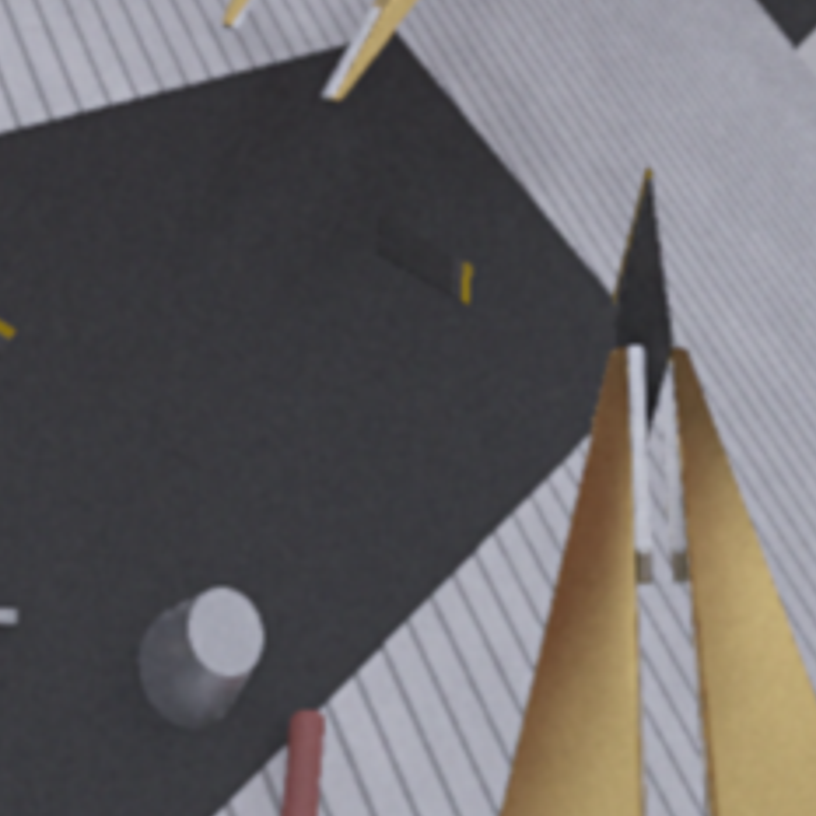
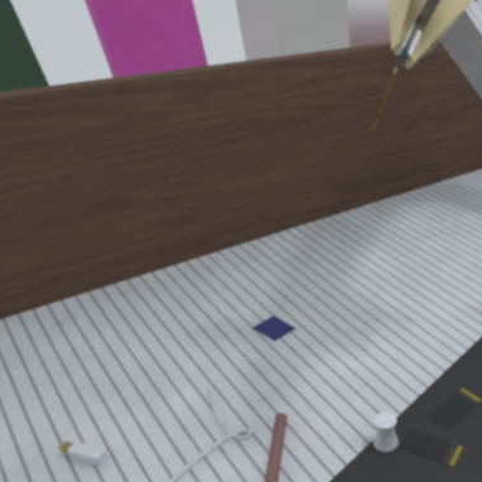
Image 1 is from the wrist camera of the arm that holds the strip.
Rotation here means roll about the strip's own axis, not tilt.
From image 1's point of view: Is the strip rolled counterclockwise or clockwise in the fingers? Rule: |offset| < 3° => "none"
Clockwise
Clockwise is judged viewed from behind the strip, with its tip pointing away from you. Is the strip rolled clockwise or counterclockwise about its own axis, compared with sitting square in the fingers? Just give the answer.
Clockwise
